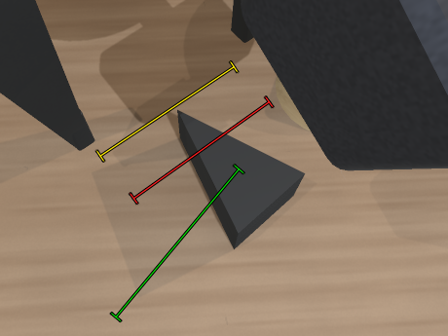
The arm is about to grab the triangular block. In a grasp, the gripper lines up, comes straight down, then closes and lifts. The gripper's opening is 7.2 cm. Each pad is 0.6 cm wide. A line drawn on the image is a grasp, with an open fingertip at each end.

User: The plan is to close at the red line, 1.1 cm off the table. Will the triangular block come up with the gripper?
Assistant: Yes
